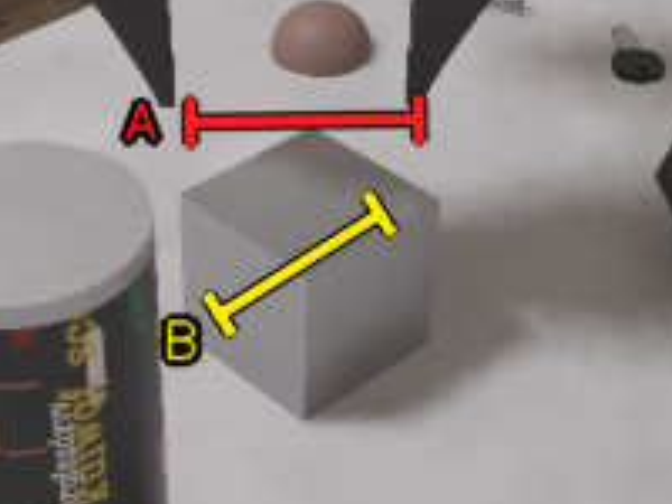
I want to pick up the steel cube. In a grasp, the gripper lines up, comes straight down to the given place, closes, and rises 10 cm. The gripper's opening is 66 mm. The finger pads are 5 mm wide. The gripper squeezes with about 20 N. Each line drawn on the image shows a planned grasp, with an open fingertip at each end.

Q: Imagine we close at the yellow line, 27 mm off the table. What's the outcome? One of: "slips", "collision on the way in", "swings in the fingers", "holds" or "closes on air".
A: holds
